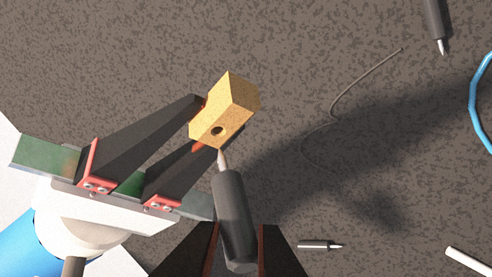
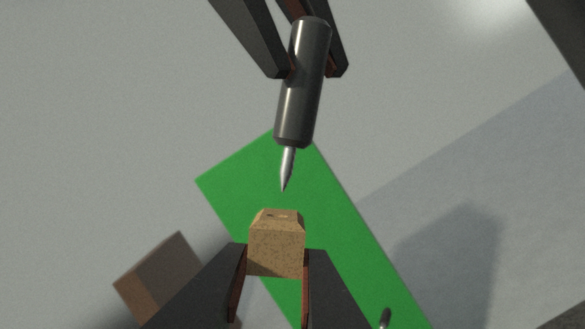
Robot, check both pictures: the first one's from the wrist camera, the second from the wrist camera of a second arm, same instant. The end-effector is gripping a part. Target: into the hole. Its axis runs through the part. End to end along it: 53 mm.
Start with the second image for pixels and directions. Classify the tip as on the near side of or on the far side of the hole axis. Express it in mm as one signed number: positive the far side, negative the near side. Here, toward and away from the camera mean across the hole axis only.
-2
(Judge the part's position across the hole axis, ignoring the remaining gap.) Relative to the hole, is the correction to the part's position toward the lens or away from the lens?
Away from the lens
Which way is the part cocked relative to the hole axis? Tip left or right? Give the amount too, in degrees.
6° left
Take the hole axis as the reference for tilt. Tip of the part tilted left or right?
Left
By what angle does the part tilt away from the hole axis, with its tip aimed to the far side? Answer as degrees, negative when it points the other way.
-2
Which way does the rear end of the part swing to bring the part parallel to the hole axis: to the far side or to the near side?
near side
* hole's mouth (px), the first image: (218, 131)
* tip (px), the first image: (219, 148)
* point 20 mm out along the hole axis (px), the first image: (221, 168)
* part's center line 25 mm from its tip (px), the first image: (230, 198)
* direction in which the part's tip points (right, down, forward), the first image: [-0.21, -0.76, 0.62]
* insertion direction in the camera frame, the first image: [-0.11, -0.75, 0.66]
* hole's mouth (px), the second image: (277, 215)
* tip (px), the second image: (282, 192)
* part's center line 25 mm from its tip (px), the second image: (297, 111)
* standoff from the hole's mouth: 8 mm
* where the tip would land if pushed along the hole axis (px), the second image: (280, 216)
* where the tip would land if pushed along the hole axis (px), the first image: (218, 135)
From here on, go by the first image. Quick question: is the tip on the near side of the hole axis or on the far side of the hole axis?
far side
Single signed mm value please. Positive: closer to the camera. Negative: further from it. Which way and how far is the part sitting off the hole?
-2
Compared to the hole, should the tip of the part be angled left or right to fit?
Right.
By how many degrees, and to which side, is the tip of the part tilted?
6° to the left
